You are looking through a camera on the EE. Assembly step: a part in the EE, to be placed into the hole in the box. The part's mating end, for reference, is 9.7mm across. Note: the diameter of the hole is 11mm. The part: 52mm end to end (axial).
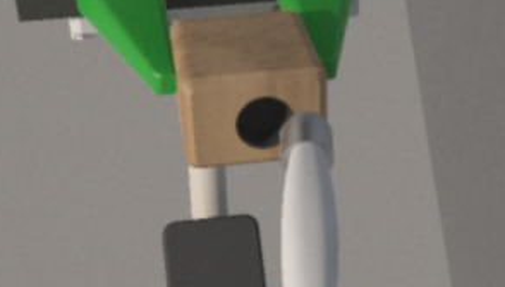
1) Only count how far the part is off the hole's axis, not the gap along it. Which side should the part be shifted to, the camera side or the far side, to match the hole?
The far side, 2.1 mm.
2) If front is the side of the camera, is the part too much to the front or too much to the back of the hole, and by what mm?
Too much to the front, 2.1 mm.
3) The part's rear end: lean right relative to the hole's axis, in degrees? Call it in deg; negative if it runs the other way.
-12
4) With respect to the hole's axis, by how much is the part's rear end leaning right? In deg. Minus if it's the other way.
-12
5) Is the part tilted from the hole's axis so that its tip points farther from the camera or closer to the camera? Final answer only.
closer
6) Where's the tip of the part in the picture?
(306, 126)
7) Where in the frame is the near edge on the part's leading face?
(301, 111)
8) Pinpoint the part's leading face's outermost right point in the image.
(325, 122)
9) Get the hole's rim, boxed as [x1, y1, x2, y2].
[237, 98, 292, 147]
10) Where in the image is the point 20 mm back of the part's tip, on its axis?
(308, 203)
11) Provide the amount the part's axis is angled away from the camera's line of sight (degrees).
42
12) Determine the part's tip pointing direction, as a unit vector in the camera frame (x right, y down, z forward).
[0.01, -0.69, 0.72]
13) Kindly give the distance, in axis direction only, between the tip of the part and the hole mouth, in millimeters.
9.7
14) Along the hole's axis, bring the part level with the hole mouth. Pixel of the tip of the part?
(297, 102)
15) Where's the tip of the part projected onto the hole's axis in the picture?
(272, 147)
